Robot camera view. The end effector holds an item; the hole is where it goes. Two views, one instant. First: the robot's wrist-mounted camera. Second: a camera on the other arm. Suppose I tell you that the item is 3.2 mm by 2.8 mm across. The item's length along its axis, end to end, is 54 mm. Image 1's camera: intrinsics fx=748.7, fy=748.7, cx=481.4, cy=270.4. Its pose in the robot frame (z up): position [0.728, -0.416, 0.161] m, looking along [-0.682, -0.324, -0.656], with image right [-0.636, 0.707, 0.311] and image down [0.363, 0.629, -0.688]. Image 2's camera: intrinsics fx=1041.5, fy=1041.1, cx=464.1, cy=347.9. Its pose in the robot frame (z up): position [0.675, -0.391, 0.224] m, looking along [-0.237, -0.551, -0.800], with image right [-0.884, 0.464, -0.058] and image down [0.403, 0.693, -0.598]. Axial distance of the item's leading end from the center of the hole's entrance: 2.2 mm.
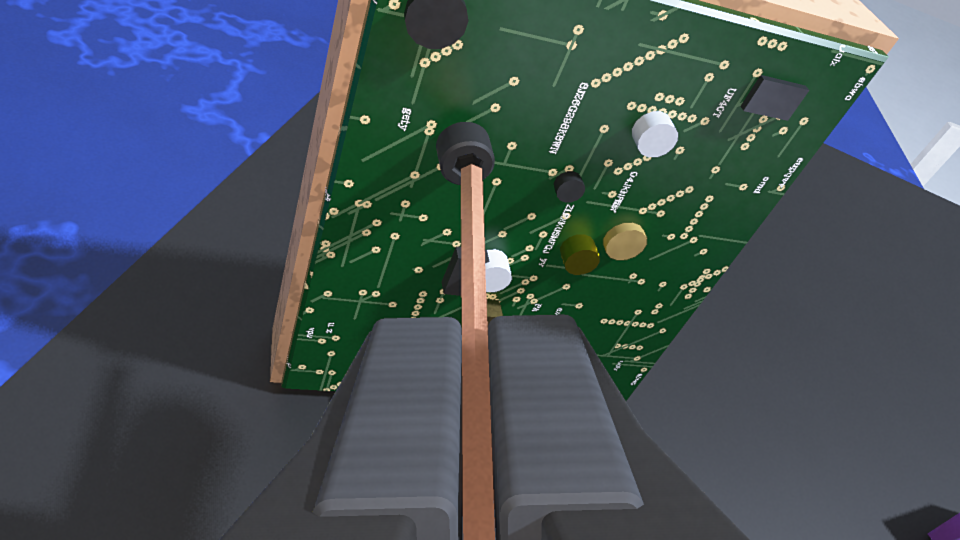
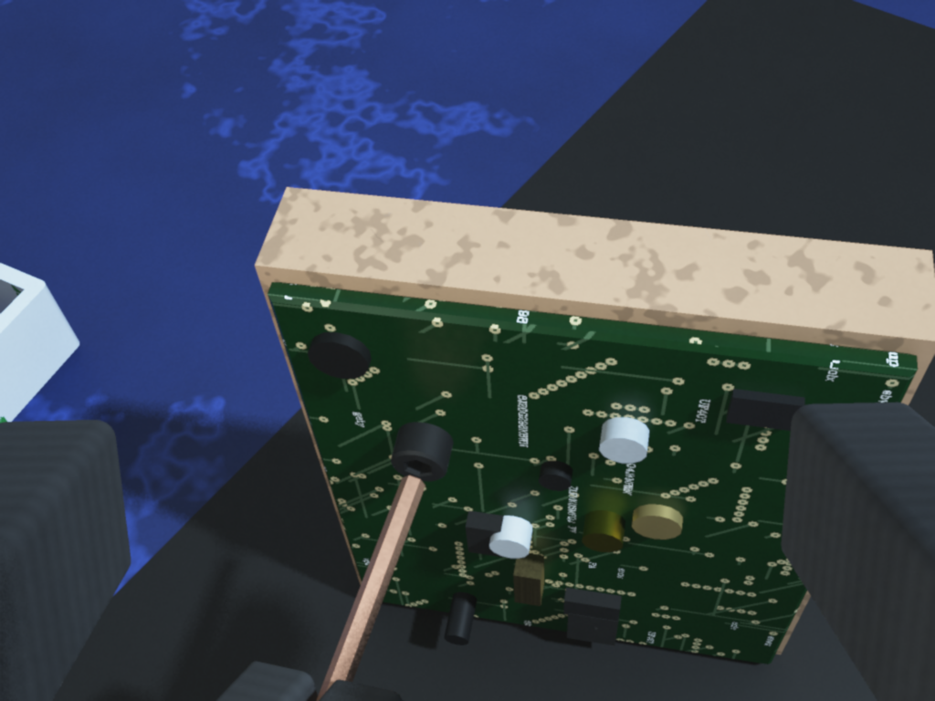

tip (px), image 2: [414, 480]

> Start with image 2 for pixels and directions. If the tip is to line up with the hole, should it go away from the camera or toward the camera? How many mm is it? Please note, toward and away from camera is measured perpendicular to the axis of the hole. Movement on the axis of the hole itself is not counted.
away, 0.5 mm
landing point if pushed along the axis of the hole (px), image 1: [469, 162]
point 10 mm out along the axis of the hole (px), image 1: [478, 213]
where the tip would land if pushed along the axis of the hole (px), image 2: [417, 466]

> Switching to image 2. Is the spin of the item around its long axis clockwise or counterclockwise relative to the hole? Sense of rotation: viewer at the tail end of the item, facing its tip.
counterclockwise
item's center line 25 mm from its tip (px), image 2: [346, 660]
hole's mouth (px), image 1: [467, 165]
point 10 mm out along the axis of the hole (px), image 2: [401, 535]

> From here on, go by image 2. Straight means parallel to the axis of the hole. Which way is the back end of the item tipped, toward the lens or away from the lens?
Away from the lens

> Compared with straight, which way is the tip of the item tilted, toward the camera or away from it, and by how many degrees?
Toward the camera, 5°
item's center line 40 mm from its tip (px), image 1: [476, 431]
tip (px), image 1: [471, 172]

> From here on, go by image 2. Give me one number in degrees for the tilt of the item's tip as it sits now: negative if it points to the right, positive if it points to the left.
-6°

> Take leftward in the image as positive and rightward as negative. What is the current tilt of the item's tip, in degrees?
-6°
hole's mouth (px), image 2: [418, 468]

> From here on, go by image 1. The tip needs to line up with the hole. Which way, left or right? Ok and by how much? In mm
left, 0.3 mm
